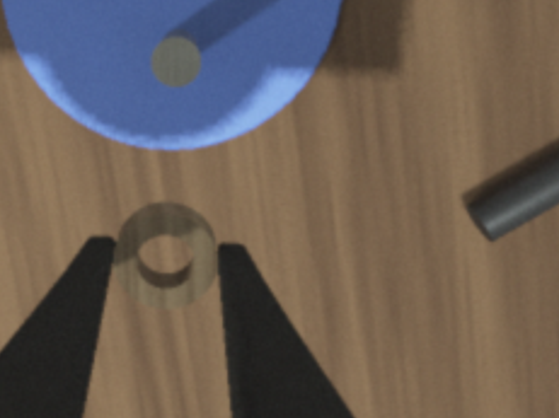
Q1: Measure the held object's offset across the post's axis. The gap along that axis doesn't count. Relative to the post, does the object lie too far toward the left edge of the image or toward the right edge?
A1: It lies too far toward the left edge.
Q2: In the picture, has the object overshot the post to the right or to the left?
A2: It has overshot to the left.
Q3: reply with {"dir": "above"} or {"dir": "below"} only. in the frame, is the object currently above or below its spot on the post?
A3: {"dir": "below"}
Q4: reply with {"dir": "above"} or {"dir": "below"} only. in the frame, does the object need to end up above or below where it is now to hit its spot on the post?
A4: {"dir": "above"}
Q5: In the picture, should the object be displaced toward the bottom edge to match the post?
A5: No
